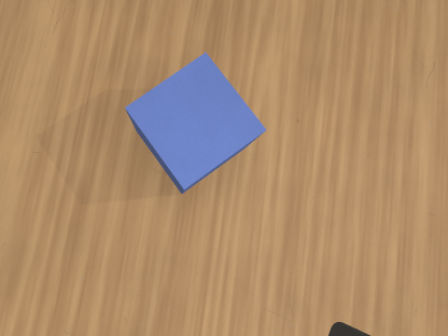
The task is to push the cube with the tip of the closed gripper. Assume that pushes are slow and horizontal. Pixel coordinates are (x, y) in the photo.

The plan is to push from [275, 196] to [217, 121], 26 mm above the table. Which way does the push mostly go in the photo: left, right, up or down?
up

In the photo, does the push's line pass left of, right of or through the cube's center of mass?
Right of it

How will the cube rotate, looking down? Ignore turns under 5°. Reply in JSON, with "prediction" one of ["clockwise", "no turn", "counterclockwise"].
{"prediction": "counterclockwise"}
